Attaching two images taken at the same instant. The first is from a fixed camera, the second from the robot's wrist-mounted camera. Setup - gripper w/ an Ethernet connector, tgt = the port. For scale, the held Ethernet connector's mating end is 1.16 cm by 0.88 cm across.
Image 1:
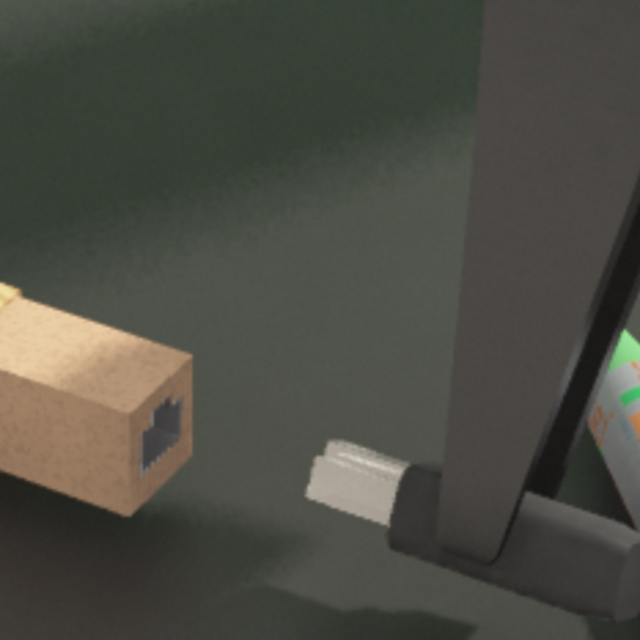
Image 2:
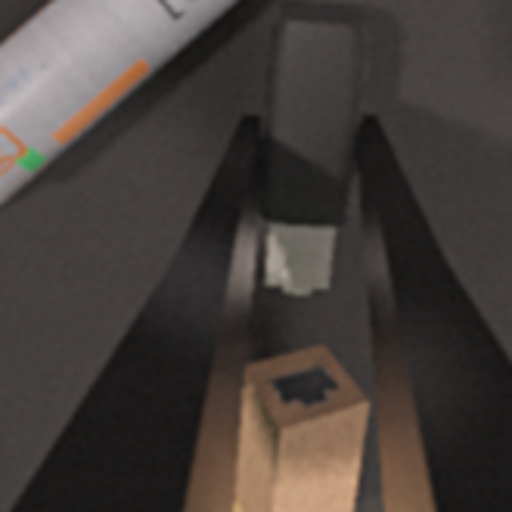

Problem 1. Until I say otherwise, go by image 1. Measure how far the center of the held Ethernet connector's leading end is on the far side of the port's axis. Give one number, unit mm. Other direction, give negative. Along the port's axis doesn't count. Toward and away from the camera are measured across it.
+3.2
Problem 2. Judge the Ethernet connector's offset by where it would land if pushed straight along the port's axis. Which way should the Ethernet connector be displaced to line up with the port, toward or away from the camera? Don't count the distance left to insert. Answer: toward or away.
toward
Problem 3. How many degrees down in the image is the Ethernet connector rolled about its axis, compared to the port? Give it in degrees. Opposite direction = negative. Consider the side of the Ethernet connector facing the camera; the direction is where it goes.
-28
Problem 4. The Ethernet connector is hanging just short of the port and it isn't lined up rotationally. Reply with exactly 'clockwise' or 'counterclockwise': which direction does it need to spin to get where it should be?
counterclockwise
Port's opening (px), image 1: [161, 435]
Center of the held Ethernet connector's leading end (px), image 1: [324, 474]
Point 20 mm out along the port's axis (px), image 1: [271, 474]
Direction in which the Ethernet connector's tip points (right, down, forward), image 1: [-0.85, -0.18, 0.50]
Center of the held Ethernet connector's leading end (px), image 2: [297, 277]
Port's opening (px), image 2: [303, 384]
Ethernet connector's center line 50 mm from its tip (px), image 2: [320, 23]
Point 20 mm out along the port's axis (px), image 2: [312, 304]
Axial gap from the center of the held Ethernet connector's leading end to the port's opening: 27.3 mm
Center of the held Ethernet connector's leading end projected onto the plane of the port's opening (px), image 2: [285, 389]
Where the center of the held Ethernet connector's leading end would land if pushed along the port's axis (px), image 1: [174, 422]
